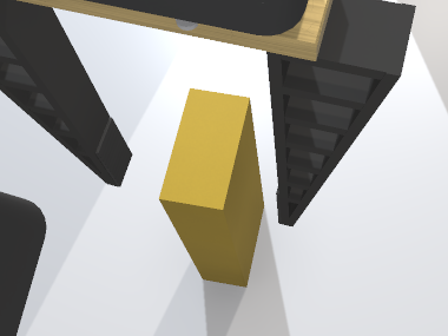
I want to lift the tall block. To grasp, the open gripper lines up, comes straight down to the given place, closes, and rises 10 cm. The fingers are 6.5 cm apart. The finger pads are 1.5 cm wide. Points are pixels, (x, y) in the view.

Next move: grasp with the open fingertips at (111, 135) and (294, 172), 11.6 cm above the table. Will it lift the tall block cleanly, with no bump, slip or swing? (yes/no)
no
